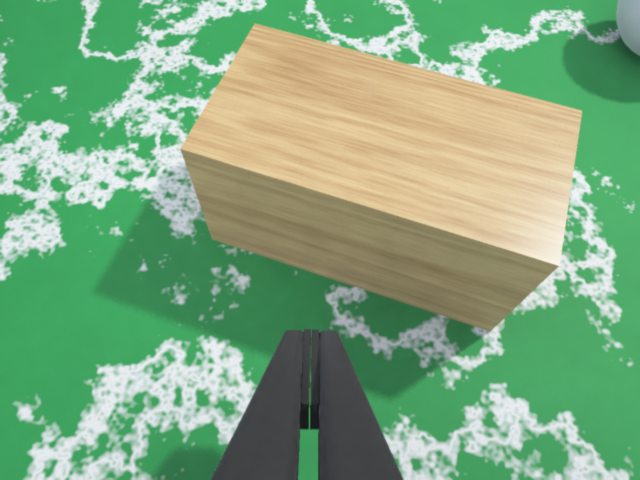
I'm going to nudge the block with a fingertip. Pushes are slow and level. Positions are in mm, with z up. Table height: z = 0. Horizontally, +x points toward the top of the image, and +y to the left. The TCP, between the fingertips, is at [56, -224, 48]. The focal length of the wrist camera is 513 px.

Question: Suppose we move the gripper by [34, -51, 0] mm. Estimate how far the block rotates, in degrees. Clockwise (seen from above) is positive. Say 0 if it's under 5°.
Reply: -13

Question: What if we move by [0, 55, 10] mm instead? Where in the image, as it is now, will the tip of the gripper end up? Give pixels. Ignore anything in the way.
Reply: [68, 326]

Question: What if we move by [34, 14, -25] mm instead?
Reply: [269, 259]

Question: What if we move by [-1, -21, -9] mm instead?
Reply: [389, 356]

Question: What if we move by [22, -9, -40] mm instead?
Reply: [337, 312]

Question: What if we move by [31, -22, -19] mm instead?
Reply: [381, 260]

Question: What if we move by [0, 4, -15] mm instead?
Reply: [295, 356]

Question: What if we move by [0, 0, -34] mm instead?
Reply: [310, 372]
